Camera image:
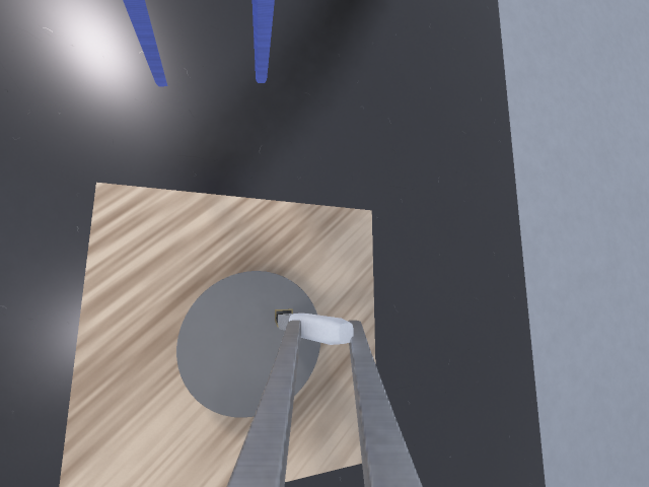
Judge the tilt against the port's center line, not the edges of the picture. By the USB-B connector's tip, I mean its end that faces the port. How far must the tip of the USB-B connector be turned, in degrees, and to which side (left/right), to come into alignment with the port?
21 degrees, right
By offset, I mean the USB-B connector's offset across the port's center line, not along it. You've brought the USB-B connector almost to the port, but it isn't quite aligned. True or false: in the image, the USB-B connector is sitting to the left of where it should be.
True
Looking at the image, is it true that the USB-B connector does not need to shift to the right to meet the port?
No
